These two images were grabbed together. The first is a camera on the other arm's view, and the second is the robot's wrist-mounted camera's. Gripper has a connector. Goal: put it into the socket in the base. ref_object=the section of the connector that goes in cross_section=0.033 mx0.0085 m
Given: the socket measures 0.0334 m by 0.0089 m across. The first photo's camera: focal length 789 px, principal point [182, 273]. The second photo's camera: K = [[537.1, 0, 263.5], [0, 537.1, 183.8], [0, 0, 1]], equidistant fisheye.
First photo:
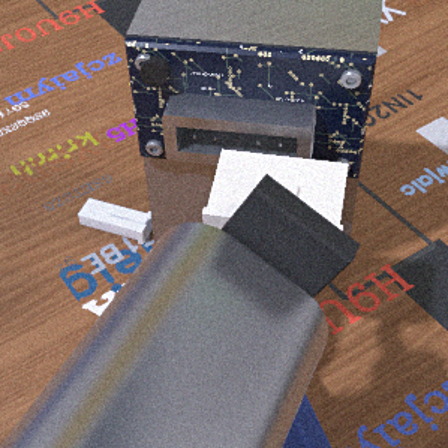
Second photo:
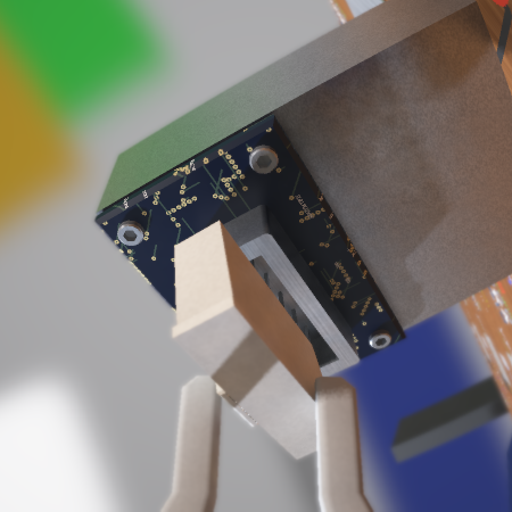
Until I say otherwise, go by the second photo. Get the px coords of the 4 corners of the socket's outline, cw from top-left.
[219, 276], [261, 255], [339, 359], [302, 375]

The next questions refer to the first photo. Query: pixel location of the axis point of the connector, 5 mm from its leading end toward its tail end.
[281, 180]

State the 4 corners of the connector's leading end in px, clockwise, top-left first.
[222, 148], [348, 162], [345, 184], [223, 170]

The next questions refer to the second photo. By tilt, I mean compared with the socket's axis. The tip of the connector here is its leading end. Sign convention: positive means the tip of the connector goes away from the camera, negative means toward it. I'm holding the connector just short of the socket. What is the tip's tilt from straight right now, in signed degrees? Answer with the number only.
2.1

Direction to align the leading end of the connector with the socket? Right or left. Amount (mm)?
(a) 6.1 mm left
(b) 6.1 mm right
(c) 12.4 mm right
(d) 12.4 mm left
b

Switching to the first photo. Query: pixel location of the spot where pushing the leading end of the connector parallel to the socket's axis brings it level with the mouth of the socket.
[287, 149]

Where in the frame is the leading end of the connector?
[283, 166]

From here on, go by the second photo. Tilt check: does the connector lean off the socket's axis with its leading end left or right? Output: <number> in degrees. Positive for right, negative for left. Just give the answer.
-5.3

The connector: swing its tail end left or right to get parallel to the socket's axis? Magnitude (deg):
5.3° left

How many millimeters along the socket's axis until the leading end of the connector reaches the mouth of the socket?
6.8 mm

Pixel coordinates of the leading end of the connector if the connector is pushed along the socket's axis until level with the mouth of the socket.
[247, 275]

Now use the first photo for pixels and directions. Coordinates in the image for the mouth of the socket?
[235, 144]

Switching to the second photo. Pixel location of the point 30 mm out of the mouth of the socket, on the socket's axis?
[302, 448]

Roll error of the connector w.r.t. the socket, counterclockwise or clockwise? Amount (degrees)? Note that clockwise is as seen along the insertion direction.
0.9° clockwise

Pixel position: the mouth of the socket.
[284, 321]

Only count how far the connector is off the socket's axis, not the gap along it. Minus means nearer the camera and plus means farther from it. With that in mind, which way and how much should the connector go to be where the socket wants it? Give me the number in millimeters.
+12.7 mm

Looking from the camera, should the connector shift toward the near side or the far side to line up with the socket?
Far side

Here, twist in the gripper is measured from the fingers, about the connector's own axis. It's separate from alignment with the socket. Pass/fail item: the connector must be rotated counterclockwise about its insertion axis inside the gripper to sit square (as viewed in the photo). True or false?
False

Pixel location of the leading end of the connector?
[248, 299]
